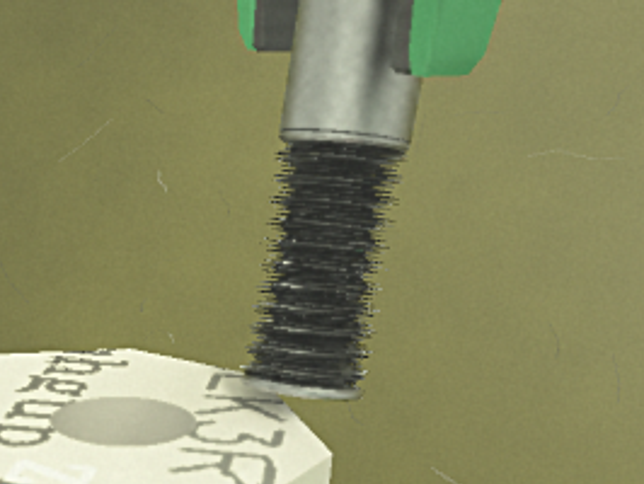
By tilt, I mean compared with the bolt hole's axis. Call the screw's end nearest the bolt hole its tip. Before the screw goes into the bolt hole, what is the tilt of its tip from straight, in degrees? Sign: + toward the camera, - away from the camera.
+12°
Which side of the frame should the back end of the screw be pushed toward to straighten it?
Left
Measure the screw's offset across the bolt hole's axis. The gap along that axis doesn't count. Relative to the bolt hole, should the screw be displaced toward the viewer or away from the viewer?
Toward the viewer
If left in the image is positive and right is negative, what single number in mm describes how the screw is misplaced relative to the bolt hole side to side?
-16.3 mm
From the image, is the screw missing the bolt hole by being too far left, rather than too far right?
No
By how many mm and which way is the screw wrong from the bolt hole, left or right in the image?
16.3 mm right
